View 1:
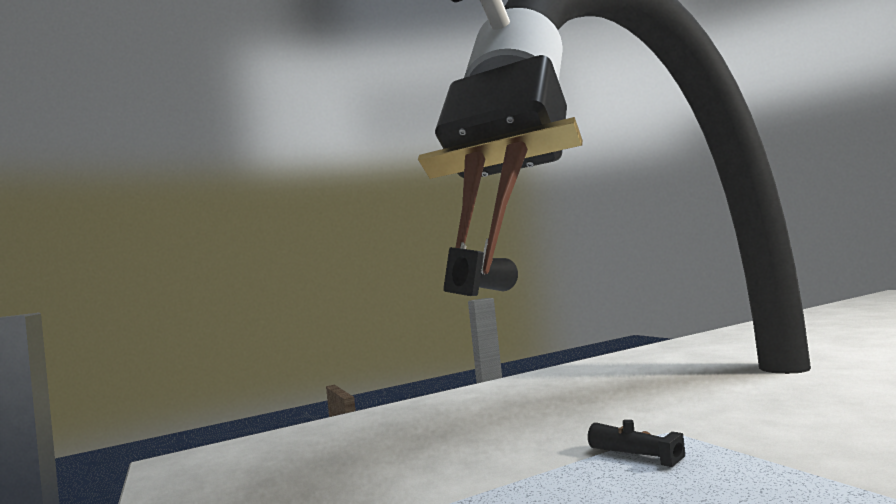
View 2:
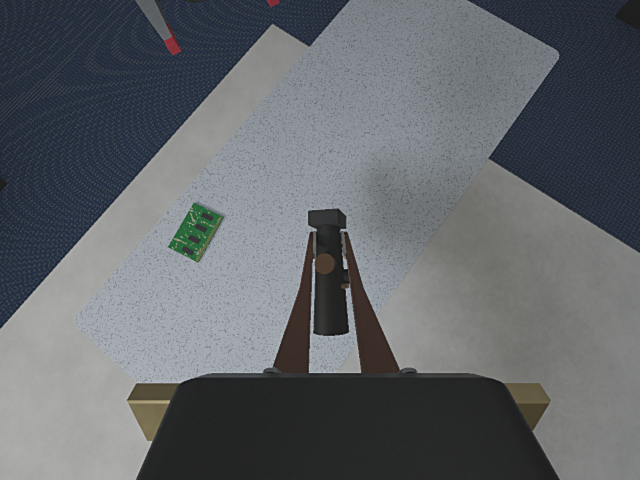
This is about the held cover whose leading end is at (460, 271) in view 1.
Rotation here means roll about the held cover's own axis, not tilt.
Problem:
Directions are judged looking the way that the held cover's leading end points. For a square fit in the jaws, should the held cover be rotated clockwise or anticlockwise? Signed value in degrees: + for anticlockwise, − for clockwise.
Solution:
-15

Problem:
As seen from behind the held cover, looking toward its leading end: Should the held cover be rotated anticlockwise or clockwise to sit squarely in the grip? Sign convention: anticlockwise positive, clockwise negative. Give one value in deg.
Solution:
-15
